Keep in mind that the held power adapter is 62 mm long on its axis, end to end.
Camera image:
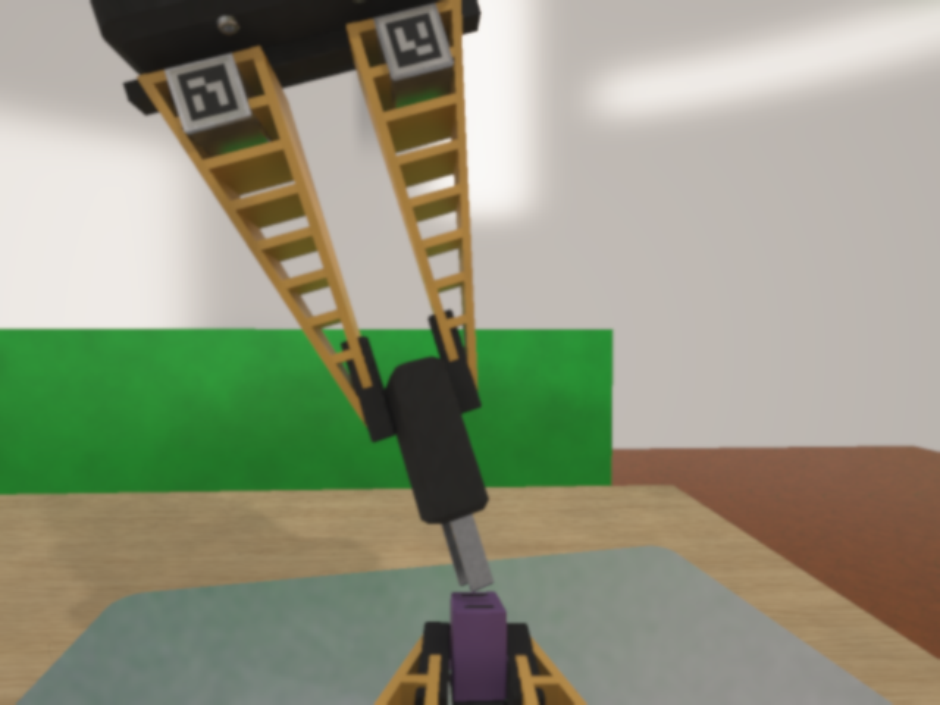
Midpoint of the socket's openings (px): [476, 600]
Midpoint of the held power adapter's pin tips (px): [476, 585]
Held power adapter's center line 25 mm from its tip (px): [448, 494]
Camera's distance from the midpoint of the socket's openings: 15.0 cm
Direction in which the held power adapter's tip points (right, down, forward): [0.31, 0.92, -0.23]
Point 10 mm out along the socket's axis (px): [476, 560]
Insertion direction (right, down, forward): [-0.01, 0.97, -0.23]
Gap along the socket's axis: 3.5 mm
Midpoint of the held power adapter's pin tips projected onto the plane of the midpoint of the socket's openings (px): [476, 599]
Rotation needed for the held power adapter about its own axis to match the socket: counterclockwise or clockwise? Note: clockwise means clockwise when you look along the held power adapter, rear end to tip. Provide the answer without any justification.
Clockwise
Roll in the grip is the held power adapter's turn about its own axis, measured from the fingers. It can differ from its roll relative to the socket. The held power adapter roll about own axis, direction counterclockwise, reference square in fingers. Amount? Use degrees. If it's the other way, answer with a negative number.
14
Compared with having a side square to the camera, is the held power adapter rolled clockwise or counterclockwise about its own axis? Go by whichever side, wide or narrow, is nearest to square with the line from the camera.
Counterclockwise
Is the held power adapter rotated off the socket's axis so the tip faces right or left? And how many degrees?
19 degrees right
